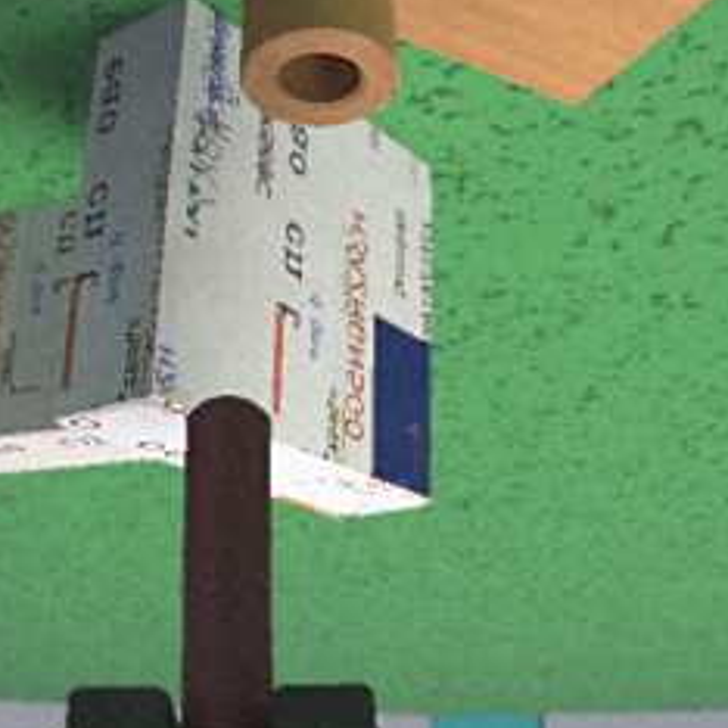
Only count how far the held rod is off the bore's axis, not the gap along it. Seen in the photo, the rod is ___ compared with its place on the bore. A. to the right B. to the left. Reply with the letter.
B

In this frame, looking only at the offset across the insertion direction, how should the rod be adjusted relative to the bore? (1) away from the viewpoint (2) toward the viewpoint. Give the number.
2

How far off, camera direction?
7.5 mm too far from the camera.

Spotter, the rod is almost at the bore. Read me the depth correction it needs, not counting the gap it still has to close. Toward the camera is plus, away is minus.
+7.5 mm
